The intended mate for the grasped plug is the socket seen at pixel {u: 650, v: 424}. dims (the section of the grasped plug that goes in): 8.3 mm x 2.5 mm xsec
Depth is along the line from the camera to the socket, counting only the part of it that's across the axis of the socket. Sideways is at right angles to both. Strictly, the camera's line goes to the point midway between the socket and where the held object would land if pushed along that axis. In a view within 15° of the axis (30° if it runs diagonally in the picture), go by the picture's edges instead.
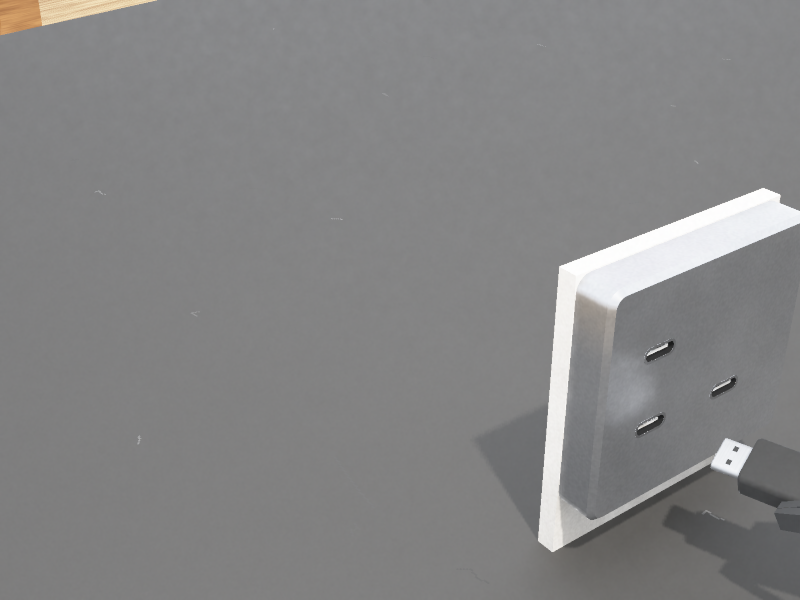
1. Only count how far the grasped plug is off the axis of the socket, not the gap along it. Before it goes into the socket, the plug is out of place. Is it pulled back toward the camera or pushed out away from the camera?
Pushed out
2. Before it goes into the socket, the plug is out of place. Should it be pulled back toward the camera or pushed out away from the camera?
Pulled back
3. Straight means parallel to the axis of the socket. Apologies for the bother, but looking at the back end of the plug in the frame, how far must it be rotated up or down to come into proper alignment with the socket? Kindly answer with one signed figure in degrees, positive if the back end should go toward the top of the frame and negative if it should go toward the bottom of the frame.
-10.6°
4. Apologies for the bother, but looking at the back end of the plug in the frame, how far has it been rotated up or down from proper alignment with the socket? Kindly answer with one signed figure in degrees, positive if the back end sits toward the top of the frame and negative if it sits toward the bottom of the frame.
+10.6°
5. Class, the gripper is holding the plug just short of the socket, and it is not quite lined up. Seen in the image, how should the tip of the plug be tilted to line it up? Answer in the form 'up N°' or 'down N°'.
up 10.6°
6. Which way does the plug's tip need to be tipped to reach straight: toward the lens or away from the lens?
Away from the lens, by 11.4°.
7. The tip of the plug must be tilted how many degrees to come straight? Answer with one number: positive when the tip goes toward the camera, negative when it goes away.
-11.4°
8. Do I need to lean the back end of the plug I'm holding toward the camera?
Yes.
